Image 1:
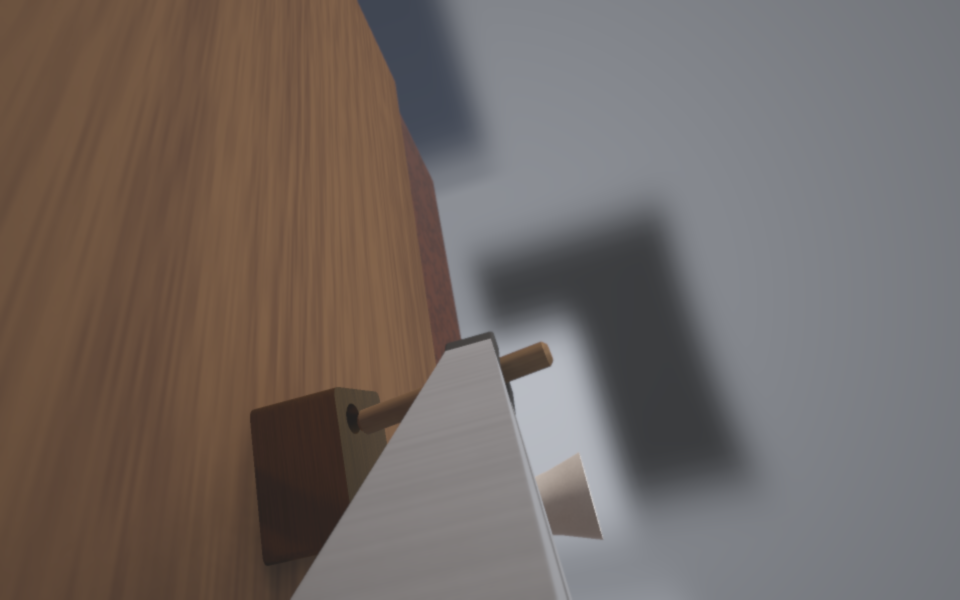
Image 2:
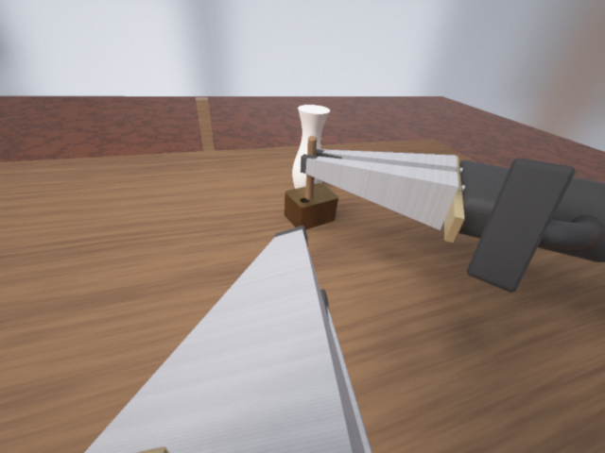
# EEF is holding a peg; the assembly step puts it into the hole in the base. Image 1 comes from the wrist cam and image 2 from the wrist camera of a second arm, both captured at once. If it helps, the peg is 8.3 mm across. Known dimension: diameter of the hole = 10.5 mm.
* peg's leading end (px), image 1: (361, 423)
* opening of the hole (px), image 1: (353, 418)
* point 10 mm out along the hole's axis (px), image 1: (380, 411)
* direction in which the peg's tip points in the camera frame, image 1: [-0.91, 0.37, 0.16]
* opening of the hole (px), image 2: (304, 200)
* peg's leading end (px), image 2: (309, 198)
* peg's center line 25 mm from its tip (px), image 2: (310, 177)
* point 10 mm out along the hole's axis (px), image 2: (305, 192)
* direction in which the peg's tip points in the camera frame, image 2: [-0.02, 0.73, 0.68]
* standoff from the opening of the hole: 5 mm
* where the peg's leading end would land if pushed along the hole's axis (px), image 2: (308, 201)
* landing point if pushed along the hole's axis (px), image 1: (348, 426)

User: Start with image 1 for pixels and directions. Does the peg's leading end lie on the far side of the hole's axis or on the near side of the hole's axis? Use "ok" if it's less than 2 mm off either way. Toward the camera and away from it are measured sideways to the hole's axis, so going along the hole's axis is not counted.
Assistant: near side

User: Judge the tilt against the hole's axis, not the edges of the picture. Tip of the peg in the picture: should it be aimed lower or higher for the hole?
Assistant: higher

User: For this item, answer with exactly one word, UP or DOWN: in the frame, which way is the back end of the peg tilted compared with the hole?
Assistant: UP

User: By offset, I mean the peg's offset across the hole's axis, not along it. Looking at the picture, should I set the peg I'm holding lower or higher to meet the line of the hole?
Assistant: higher

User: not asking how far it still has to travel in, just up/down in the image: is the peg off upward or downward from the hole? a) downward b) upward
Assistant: a

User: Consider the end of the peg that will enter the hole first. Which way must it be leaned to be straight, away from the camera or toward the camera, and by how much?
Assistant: Toward the camera, 3.4°

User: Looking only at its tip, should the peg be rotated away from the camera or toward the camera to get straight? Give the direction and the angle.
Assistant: Toward the camera, 3.4°
